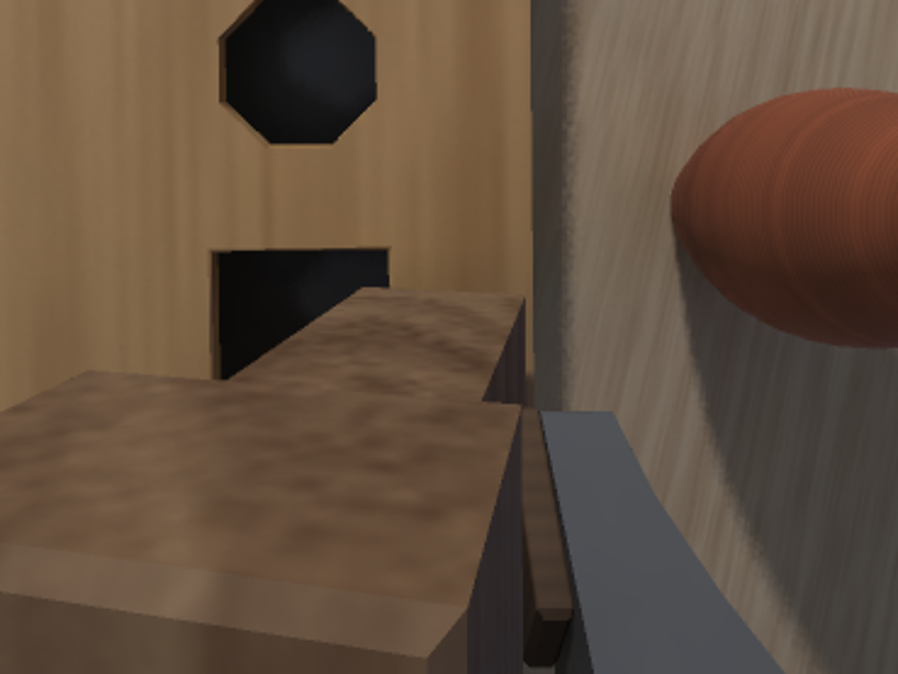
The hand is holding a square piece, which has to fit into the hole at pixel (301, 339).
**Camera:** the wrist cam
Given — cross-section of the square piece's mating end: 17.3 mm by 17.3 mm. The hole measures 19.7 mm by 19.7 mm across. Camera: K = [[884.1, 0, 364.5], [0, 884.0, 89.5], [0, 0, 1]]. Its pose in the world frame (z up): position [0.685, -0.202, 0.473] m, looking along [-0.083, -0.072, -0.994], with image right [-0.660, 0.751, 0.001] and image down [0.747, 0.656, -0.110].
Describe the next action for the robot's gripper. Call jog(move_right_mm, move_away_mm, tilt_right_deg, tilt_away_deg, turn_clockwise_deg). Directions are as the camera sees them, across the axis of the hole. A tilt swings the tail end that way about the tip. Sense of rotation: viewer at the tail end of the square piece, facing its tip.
jog(-15.1, -2.6, 15, 4, 0)

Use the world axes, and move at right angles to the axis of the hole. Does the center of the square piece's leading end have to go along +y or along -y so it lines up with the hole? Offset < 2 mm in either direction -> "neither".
-y

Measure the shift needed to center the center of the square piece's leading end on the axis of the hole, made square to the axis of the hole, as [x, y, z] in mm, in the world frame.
[8.4, -12.8, 0.3]

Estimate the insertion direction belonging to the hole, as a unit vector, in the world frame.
[-0.09, -0.08, -0.99]

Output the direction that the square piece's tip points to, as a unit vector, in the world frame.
[-0.22, 0.15, -0.97]

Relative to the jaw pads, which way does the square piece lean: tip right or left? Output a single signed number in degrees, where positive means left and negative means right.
-15

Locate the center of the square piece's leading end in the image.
[442, 373]

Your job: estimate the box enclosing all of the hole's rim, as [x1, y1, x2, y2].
[210, 249, 391, 429]

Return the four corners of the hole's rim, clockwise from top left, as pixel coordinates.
[210, 251], [389, 249], [391, 427], [213, 429]

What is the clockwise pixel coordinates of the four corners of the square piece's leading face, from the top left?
[363, 286], [525, 294], [526, 465], [363, 449]

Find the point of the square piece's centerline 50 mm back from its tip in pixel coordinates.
[277, 639]

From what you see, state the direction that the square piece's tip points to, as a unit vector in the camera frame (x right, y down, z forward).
[0.25, 0.04, 0.97]

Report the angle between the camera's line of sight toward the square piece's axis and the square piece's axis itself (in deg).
18°

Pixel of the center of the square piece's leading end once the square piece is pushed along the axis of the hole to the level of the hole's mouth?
[439, 359]
